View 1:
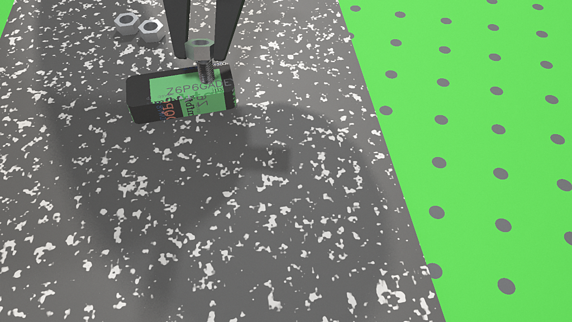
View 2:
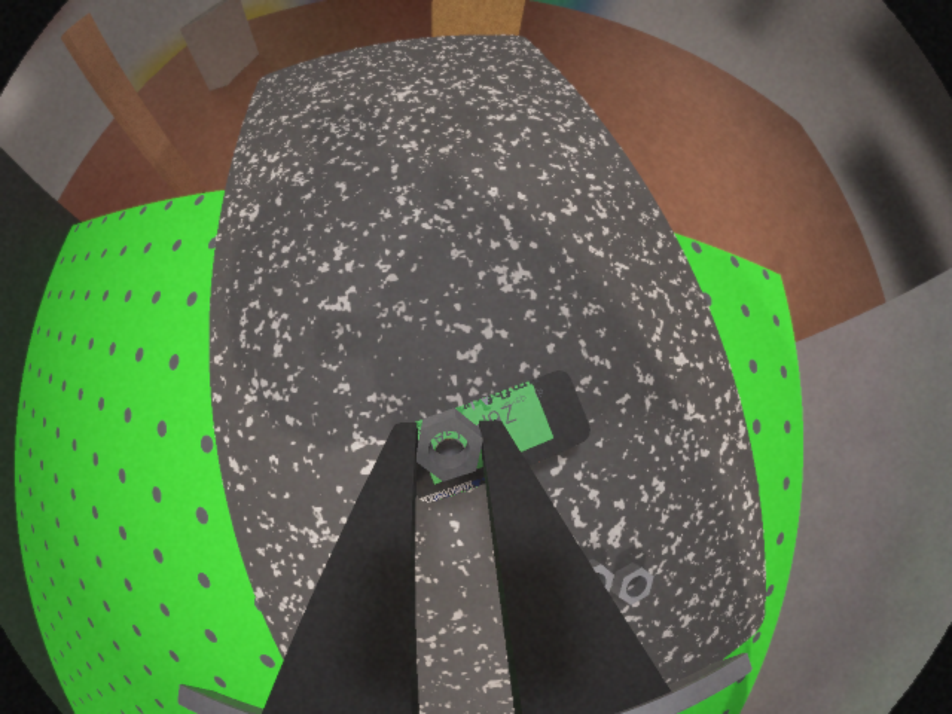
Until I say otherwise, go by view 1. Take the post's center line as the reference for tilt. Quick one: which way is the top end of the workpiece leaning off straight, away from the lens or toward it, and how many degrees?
Away from the lens, 21°
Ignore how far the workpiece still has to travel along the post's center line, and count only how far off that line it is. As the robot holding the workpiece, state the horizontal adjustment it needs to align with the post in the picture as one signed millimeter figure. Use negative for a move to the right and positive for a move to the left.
-1 mm
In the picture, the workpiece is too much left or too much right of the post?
Too much left
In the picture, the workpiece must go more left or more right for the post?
More right
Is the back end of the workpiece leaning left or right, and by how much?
Right, 7°
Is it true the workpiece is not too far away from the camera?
Yes
